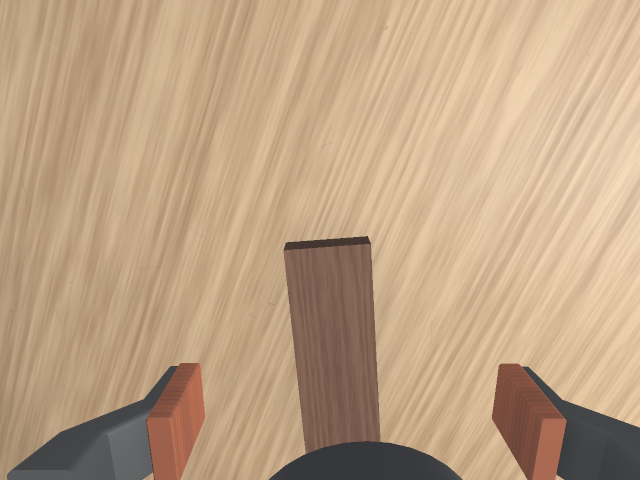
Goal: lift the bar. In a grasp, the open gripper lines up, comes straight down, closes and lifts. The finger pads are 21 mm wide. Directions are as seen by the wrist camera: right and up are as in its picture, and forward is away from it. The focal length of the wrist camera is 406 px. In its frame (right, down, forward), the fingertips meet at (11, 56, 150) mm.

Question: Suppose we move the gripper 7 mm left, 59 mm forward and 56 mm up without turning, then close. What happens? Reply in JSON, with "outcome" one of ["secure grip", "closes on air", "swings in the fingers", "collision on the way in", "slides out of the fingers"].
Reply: {"outcome": "secure grip"}

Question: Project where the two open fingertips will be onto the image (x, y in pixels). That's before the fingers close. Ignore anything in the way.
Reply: (221, 240) and (430, 240)

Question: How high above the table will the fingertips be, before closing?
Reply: 8 mm

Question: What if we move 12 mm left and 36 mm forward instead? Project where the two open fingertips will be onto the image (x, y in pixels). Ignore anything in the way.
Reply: (199, 361) and (434, 362)

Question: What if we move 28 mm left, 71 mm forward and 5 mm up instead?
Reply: (190, 333) and (387, 333)
